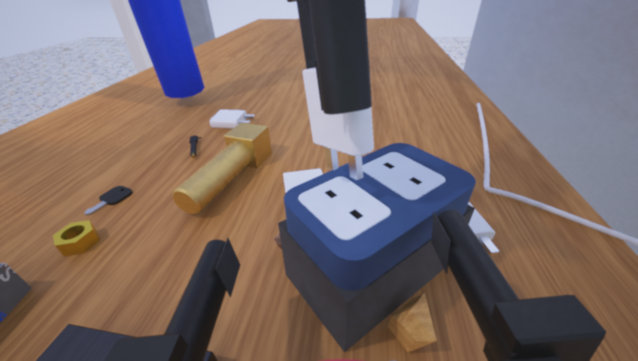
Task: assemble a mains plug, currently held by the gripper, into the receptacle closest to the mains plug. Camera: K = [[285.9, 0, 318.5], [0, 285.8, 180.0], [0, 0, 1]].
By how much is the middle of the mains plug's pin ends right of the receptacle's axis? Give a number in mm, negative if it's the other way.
0

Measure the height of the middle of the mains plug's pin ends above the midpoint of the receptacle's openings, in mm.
13 mm

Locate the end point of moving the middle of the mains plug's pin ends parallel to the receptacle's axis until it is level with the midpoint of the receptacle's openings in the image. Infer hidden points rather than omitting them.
(343, 191)

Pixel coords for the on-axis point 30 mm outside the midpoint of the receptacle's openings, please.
(344, 158)

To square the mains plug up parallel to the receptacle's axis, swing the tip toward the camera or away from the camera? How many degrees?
Away, 11.4°

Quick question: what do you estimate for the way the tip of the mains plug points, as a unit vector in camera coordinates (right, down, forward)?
[0.14, 0.90, 0.40]

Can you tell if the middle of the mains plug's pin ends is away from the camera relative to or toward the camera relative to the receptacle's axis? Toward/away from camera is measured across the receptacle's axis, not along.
Away

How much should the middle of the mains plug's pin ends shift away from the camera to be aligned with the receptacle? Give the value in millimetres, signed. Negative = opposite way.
-11

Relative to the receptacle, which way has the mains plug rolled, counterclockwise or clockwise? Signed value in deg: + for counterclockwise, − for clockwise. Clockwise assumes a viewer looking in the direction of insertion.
-2.2

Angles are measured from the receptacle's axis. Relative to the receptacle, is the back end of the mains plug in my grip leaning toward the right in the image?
No

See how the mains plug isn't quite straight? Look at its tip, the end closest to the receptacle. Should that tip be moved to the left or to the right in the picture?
Left

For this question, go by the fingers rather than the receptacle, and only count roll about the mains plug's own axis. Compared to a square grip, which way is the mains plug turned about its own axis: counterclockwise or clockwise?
Counterclockwise

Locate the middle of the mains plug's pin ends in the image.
(344, 172)
